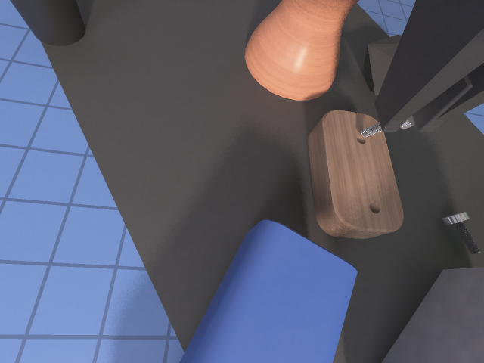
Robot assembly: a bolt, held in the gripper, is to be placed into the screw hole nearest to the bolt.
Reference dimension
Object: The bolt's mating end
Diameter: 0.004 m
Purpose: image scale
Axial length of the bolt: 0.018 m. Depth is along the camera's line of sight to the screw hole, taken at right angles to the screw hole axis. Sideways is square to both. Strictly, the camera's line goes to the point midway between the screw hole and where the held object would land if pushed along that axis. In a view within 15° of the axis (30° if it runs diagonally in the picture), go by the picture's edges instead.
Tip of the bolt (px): [363, 134]
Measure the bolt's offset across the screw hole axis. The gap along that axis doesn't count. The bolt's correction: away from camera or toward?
Toward the camera.
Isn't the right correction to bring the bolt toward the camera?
Yes
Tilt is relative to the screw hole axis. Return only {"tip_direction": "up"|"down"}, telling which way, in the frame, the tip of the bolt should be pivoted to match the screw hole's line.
{"tip_direction": "down"}
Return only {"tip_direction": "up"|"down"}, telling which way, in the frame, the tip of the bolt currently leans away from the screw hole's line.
{"tip_direction": "up"}
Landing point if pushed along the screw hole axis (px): [360, 136]
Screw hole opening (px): [361, 139]
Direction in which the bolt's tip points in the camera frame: [-0.58, 0.27, 0.77]
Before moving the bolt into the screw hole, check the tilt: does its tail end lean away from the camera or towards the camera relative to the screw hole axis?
Away
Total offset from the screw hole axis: 1.7 mm
